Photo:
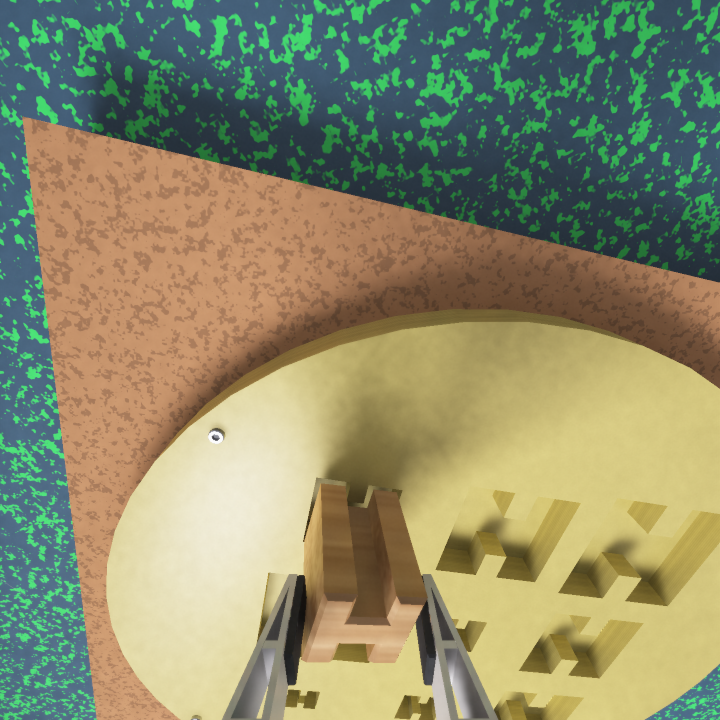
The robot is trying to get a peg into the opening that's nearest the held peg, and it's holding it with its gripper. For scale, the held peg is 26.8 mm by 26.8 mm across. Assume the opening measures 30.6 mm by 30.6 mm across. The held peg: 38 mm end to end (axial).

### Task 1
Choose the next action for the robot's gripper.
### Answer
Tilt the peg's back end 5 degrees left, pivoting on its leading end. Twist it 3 degrees counterclockwise, as seen from its back end. Move the peg 2.6 mm to the far side. Then push it straight in.
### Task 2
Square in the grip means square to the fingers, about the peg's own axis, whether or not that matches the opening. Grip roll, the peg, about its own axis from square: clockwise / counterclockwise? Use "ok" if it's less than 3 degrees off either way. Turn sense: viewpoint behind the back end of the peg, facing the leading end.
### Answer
Clockwise
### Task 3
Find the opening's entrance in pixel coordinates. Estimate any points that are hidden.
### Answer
(351, 516)
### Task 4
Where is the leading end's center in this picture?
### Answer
(349, 514)
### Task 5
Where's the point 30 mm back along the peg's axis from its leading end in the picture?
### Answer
(359, 601)
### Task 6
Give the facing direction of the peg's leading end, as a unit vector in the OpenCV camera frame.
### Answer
[-0.12, -0.39, 0.91]
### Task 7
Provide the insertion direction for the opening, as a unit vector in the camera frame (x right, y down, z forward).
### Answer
[-0.03, -0.38, 0.93]
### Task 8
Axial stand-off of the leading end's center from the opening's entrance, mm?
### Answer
1.4 mm
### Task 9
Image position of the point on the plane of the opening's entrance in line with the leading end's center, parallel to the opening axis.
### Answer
(349, 511)
